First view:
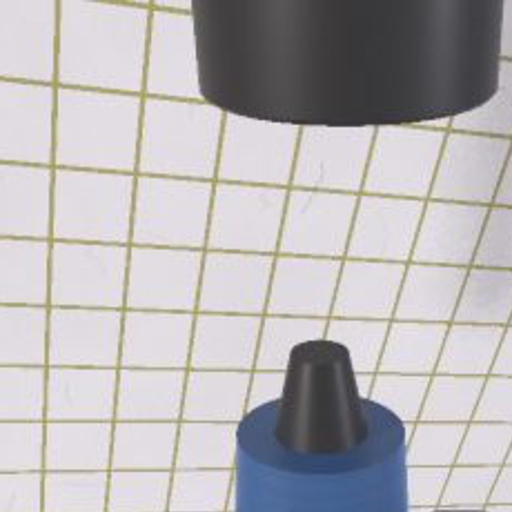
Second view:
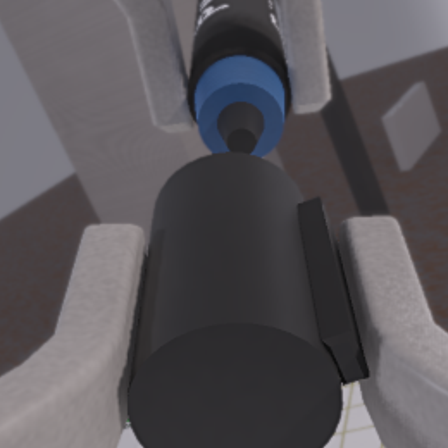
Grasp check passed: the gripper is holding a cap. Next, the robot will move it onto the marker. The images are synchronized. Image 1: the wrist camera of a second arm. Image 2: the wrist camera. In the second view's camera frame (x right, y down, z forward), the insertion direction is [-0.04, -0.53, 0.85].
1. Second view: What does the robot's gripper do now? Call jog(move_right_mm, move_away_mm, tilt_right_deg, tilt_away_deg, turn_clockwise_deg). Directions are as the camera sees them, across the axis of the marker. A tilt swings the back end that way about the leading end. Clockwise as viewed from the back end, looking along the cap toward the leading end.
jog(1.6, -2.5, -1, 1, 0)
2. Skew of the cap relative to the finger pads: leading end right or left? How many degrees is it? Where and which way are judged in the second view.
left, 1°
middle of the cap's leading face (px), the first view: (348, 90)
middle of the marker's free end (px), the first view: (319, 352)
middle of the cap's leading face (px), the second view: (230, 221)
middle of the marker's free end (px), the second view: (241, 142)
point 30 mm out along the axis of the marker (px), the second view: (247, 274)
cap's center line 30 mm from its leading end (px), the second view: (235, 405)
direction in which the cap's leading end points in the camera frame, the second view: [-0.05, -0.52, 0.85]
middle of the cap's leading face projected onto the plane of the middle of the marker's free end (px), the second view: (229, 160)
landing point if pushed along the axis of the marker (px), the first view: (348, 337)
